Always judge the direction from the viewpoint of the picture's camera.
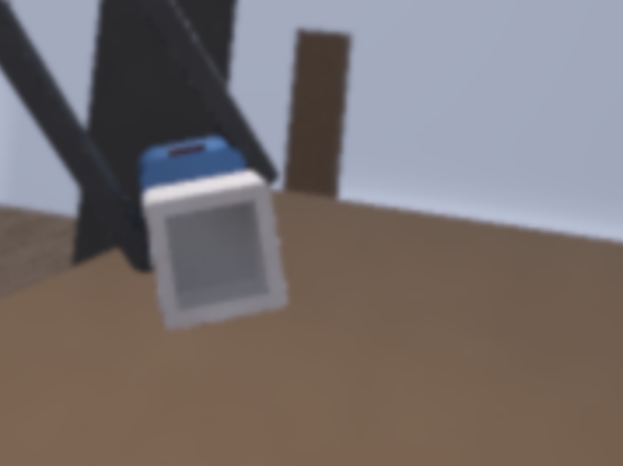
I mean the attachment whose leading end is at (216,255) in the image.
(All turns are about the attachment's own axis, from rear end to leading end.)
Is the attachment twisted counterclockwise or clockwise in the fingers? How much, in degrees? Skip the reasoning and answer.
26° clockwise
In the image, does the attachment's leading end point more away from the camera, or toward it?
toward
